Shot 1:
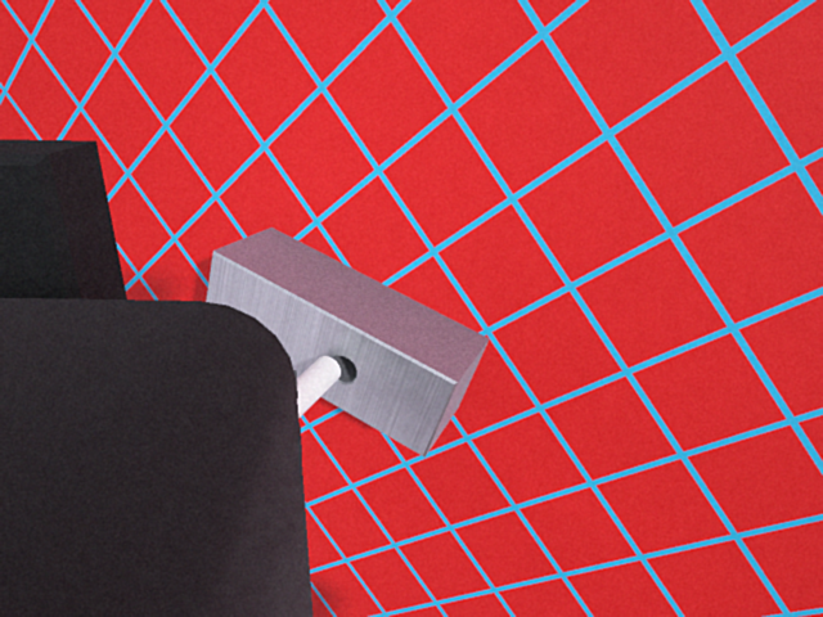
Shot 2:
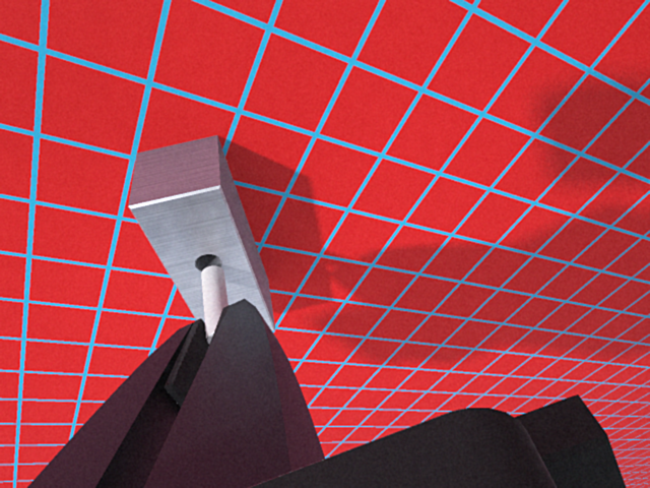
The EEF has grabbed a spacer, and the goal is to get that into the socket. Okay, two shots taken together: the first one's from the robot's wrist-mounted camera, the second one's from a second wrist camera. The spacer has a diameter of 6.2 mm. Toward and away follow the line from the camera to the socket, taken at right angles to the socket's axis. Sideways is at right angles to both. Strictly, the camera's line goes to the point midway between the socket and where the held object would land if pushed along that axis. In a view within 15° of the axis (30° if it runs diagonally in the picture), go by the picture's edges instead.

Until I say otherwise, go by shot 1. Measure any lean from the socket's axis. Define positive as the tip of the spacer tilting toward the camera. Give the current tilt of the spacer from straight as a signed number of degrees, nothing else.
2
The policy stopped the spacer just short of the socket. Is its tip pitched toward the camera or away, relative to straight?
Its tip is pitched toward the camera.
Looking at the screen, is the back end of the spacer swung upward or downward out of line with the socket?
downward
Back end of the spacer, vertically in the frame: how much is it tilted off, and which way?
3°, down
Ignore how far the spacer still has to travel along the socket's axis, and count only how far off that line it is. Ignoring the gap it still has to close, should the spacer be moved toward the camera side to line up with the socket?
Yes
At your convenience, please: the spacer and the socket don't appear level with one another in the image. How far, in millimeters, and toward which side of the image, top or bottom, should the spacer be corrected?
Toward the bottom, 2.4 mm
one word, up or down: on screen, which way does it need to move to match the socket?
down
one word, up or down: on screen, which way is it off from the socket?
up
